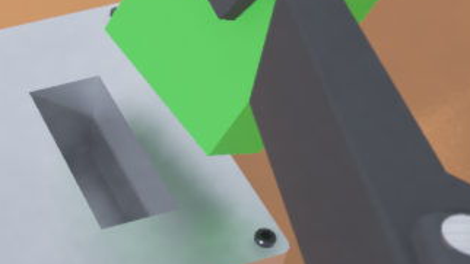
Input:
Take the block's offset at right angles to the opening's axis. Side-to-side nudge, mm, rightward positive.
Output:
-18.3 mm

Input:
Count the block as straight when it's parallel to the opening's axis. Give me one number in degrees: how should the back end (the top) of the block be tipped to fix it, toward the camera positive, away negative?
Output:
+15°

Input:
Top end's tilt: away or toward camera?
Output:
away

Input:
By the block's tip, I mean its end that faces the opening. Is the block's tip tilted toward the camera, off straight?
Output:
Yes.

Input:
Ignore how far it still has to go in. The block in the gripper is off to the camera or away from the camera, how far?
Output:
Away from the camera, 11.4 mm.

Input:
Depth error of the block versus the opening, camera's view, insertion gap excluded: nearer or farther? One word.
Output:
farther

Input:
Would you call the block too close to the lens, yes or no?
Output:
No

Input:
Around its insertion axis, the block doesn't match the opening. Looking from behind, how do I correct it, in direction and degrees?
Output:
Clockwise by 9°

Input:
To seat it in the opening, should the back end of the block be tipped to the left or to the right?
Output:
left

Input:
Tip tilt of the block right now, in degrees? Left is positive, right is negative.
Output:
+20°

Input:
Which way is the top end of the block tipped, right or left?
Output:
It's tipped right.
